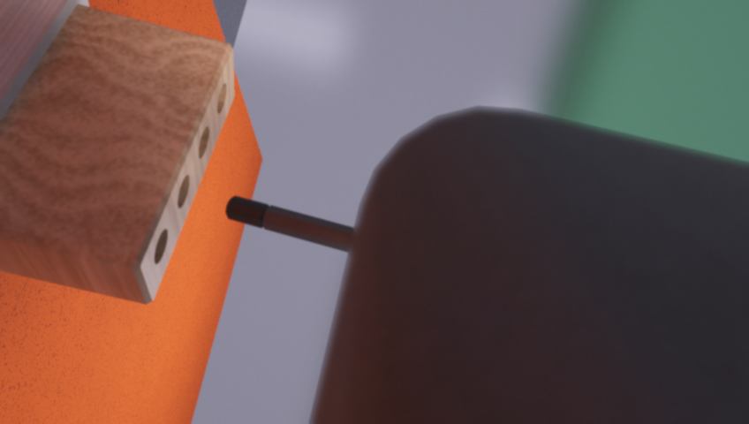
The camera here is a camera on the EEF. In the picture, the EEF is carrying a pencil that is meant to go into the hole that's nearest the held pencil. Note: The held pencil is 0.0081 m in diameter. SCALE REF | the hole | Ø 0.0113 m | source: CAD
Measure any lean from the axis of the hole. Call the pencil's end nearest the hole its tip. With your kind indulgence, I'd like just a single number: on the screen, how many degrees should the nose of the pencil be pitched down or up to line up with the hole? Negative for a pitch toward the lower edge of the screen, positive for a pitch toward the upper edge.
-2°
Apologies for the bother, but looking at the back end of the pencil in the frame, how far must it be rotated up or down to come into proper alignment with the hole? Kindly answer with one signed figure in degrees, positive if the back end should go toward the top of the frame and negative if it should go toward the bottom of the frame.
+2°
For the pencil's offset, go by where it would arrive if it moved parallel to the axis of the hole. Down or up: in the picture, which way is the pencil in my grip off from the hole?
down
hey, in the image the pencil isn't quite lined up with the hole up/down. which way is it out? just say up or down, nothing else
down
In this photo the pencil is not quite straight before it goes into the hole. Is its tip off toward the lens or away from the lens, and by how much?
Away from the lens, 12°
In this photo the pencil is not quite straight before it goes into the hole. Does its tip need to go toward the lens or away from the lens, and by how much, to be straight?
Toward the lens, 12°
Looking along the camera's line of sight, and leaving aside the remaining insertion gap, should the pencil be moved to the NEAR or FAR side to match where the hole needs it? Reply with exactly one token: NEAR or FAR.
FAR
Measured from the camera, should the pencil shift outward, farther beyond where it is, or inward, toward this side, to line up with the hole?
Outward
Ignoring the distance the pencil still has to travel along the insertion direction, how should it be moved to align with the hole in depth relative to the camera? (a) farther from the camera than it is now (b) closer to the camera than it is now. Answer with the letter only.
a
